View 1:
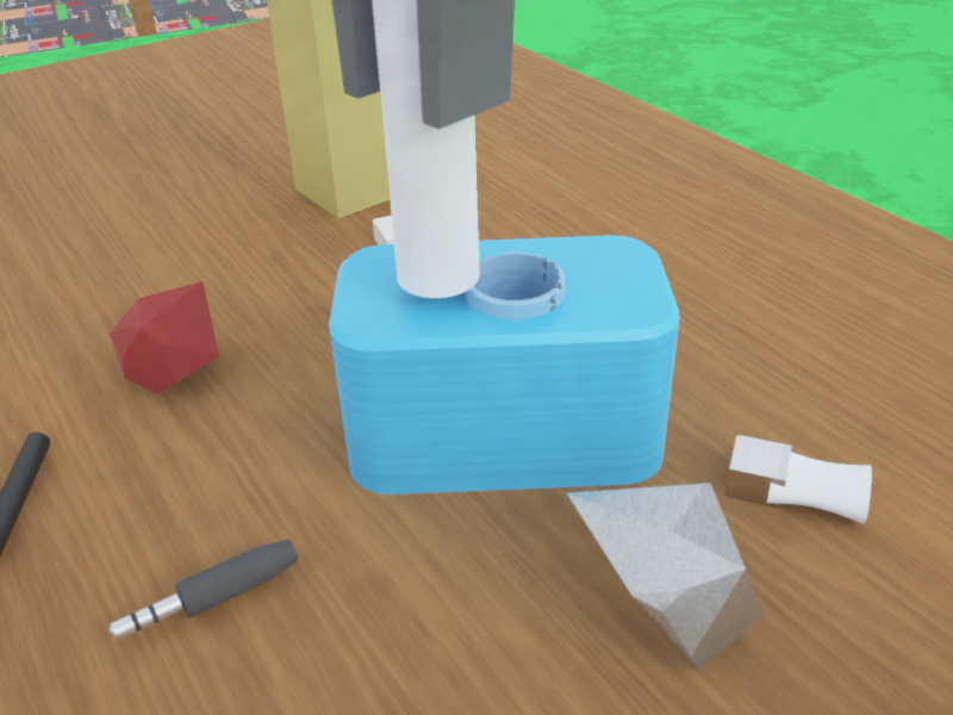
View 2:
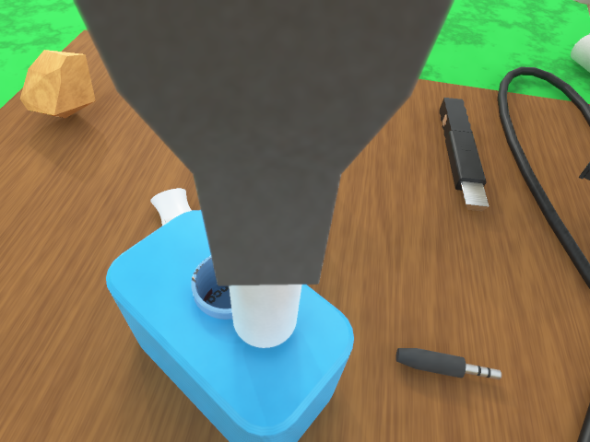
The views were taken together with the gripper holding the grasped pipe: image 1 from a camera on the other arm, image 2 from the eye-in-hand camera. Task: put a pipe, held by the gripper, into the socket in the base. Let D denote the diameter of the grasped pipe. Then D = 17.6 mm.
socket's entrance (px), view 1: [514, 276]
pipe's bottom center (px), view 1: [438, 275]
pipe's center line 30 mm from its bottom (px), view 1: [430, 144]
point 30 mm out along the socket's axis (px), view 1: [514, 144]
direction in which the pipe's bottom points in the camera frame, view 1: [0.03, 0.80, 0.59]
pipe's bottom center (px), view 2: [265, 317]
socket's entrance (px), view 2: [227, 279]
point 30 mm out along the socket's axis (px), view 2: [220, 213]
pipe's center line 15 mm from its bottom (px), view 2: [265, 289]
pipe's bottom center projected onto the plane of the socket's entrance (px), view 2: [265, 317]
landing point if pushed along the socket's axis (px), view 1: [438, 276]

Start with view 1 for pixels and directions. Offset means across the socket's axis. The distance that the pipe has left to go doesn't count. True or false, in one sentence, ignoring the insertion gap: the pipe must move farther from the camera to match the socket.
False, it must not move farther from the camera.

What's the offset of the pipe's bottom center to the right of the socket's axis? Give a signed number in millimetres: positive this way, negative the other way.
-16.4

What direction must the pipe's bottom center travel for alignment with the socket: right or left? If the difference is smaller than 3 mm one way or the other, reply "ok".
right
